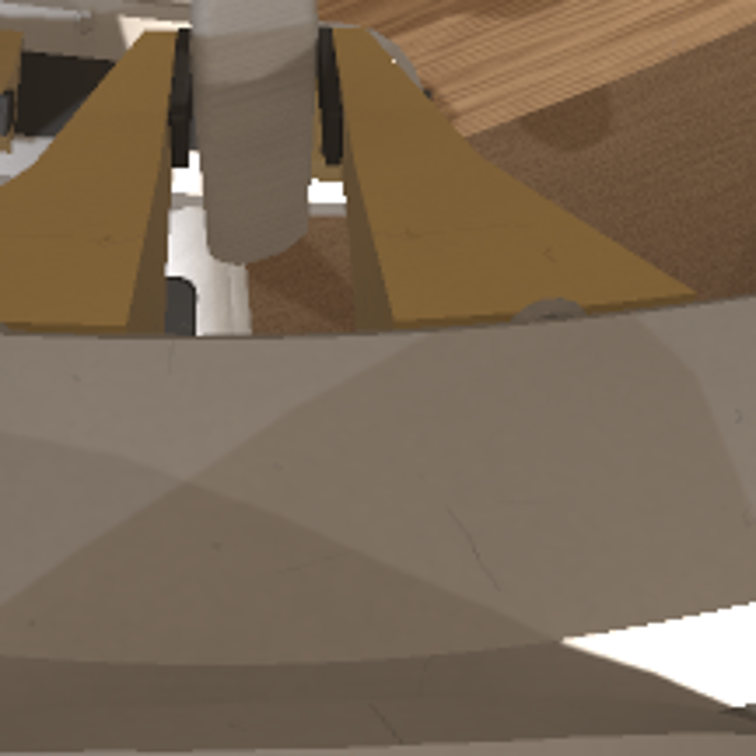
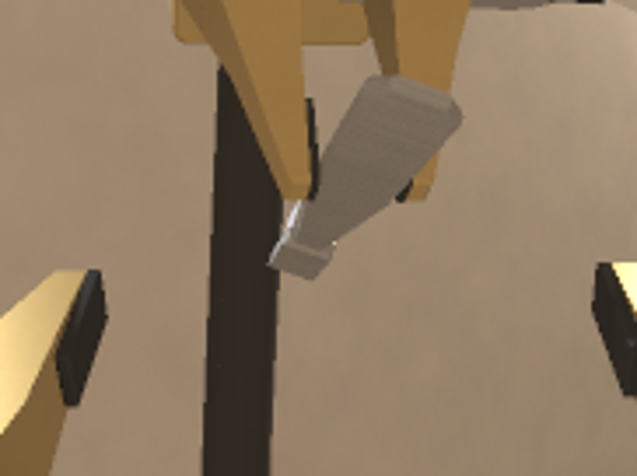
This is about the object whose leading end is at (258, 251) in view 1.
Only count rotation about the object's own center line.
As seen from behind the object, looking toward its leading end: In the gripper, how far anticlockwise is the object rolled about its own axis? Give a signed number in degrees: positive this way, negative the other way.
20

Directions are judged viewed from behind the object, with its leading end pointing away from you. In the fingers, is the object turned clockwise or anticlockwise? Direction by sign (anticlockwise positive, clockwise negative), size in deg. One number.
20

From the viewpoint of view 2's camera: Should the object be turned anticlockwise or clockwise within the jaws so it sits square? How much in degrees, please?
anticlockwise, 20 degrees

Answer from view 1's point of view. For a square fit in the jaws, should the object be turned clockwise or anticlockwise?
clockwise
